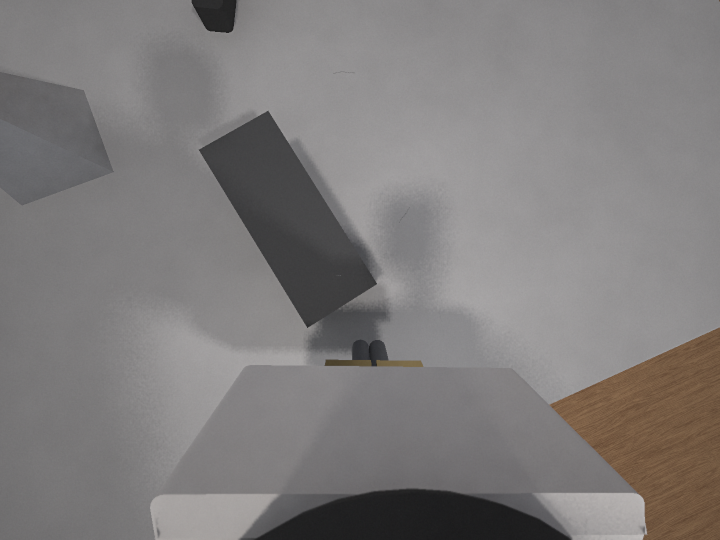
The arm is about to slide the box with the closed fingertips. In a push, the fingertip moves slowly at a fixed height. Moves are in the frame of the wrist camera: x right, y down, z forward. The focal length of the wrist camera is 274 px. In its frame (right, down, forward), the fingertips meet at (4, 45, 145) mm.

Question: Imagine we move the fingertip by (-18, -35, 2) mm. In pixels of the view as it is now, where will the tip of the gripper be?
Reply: (334, 287)

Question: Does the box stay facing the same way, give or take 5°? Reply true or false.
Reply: true

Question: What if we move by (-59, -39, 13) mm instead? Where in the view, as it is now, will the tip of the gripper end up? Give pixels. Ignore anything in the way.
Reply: (265, 279)

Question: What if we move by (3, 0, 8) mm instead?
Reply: (372, 350)
